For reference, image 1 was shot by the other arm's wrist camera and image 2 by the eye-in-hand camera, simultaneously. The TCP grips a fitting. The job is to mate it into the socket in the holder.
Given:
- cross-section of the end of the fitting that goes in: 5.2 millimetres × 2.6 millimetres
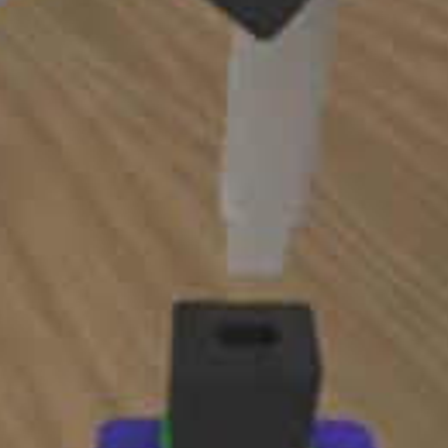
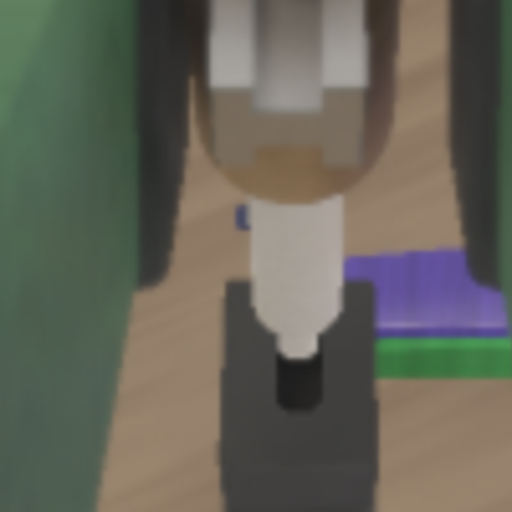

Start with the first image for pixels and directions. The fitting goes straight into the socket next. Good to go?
Yes. It's lined up and straight, so guide it straight in.
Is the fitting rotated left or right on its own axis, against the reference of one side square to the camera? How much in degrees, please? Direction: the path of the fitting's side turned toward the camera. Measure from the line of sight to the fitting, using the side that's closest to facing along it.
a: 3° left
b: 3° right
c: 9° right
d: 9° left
c
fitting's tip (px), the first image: [255, 266]
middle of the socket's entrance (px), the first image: [247, 334]
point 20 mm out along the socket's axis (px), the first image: [270, 136]
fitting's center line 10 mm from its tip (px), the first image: [267, 163]
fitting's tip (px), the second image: [298, 320]
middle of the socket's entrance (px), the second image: [299, 369]
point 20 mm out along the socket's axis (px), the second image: [296, 230]
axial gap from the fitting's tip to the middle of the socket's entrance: 7.5 mm
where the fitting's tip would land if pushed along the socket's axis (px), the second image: [299, 369]
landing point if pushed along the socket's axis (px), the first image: [247, 334]
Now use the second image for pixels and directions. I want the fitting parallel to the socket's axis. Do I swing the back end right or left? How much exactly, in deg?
0°
